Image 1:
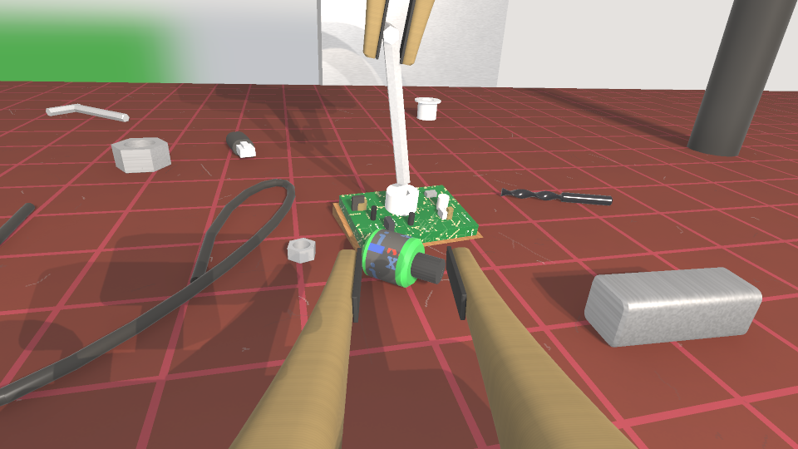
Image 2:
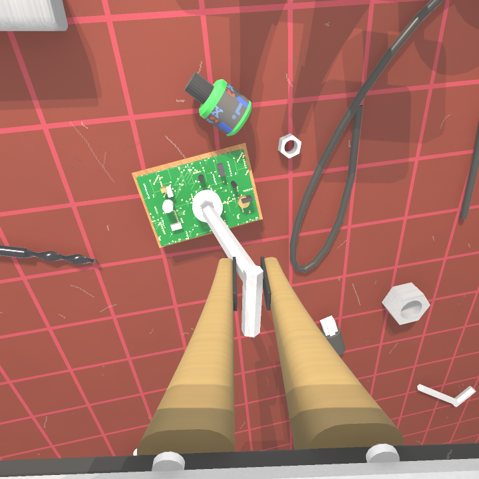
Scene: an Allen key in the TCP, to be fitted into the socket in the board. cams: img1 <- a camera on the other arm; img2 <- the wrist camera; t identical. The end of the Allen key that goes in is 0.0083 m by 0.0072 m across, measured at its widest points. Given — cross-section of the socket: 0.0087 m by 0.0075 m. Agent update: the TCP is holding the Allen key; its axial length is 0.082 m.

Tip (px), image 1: (403, 182)
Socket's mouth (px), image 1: (402, 190)
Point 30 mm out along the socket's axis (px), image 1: (408, 141)
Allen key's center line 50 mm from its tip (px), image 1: (395, 93)
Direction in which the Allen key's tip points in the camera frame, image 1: [0.09, 0.87, 0.49]
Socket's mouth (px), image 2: (207, 208)
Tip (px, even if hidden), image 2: (208, 211)
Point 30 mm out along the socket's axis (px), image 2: (210, 222)
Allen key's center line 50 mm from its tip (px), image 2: (232, 248)
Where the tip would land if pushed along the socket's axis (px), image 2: (207, 209)
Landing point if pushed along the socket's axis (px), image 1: (402, 190)
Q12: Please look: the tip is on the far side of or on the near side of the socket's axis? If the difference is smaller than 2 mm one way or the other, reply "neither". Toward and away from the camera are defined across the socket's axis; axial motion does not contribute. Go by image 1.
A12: neither
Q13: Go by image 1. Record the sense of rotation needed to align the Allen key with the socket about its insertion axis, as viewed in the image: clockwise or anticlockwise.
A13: anticlockwise
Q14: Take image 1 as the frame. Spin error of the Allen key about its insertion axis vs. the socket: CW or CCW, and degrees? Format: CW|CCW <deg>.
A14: CW 14
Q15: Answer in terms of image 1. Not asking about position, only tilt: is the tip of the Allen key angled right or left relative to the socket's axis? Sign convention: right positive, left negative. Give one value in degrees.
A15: 11
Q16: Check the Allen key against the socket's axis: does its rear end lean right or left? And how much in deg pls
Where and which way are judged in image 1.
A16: Left, 11 deg
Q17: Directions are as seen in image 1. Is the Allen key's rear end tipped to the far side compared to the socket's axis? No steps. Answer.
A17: Yes
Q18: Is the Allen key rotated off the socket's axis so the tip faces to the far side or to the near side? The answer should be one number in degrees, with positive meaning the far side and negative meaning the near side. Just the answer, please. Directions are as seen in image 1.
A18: -3
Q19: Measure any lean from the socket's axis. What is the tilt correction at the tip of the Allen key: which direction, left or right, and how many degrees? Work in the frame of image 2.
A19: Right, 9°
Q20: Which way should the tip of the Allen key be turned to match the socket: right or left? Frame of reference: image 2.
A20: Right
